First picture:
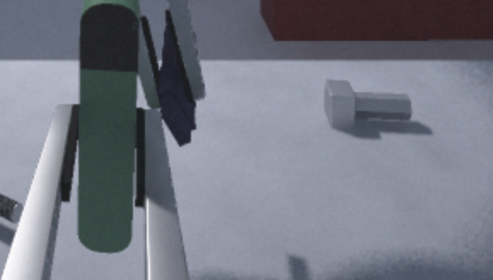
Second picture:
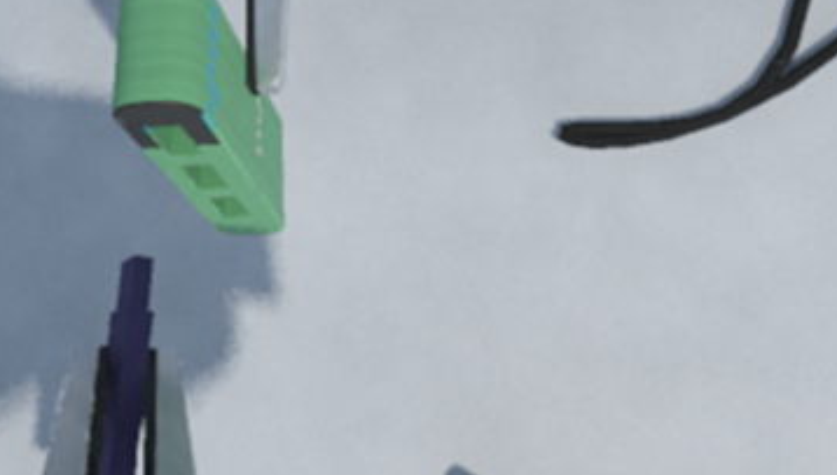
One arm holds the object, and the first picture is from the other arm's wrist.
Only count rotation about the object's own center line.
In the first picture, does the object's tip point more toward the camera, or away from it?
toward
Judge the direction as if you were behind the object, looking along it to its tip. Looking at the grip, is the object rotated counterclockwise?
no
